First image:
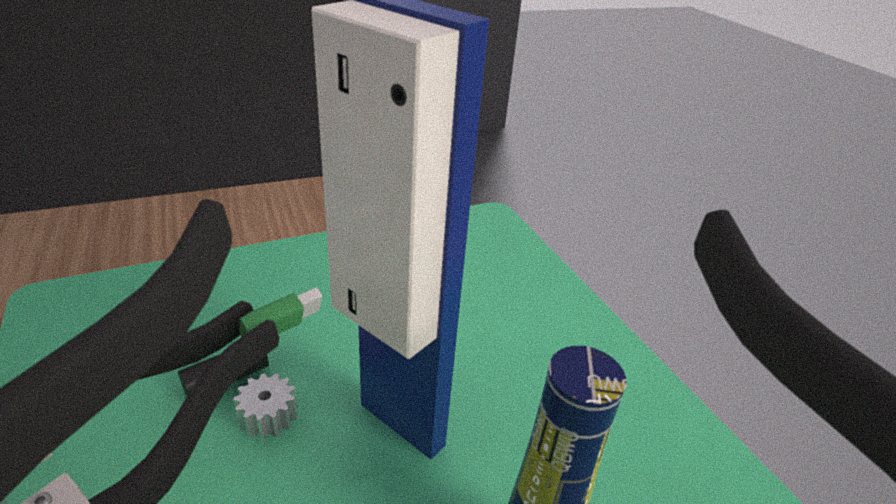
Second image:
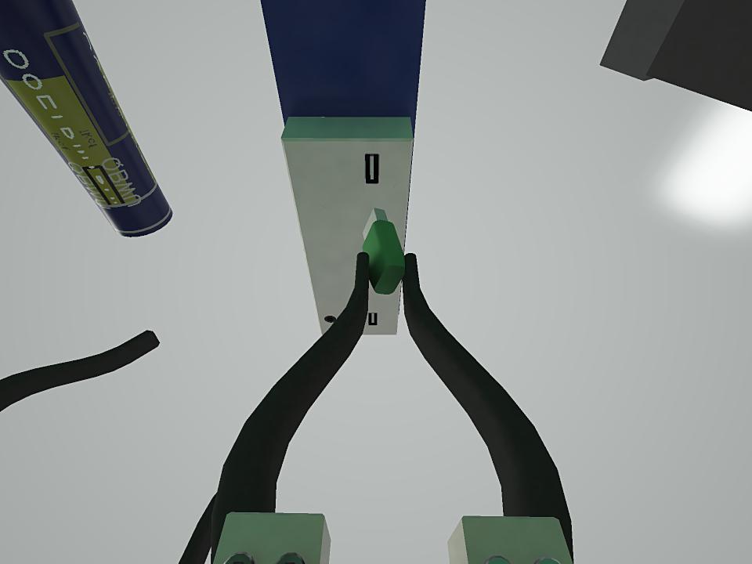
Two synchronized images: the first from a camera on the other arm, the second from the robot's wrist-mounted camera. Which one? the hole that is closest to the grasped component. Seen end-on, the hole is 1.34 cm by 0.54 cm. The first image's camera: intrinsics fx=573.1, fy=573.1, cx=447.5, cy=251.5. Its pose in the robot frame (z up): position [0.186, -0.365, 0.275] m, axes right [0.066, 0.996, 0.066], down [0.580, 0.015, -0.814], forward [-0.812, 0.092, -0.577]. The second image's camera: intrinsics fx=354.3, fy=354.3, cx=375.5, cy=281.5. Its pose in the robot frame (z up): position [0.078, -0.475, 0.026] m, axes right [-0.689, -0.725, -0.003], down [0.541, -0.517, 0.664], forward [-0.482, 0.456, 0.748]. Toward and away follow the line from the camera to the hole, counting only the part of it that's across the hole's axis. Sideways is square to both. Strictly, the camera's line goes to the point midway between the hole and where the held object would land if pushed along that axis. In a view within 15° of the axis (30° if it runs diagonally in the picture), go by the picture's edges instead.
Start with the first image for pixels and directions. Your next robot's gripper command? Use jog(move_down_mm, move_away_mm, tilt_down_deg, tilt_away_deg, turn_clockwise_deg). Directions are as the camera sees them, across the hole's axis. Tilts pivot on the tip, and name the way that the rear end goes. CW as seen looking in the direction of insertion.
jog(8.8, 8.7, 6, -8, -21)
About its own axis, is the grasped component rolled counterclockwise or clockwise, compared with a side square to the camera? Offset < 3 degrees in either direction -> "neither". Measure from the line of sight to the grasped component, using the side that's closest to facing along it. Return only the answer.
Counterclockwise
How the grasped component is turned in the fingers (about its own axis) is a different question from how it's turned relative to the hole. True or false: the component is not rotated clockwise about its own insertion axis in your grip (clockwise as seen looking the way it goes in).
False
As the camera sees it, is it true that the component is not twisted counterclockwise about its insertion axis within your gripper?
Yes
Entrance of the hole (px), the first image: x=352, y=301
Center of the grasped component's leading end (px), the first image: x=318, y=299
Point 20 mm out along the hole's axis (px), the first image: x=317, y=323
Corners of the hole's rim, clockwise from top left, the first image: x=347, y=287, x=356, y=293, x=356, y=315, x=348, y=310
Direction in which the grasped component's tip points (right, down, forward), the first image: [0.76, -0.36, 0.54]
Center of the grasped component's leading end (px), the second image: x=373, y=221
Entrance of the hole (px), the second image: x=372, y=169
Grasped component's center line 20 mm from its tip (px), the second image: x=382, y=255
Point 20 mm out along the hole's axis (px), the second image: x=371, y=198
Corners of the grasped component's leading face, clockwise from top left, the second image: x=373, y=207, x=384, y=209, x=373, y=235, x=362, y=232
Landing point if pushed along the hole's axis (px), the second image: x=373, y=194
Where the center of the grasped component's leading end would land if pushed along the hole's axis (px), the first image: x=350, y=280
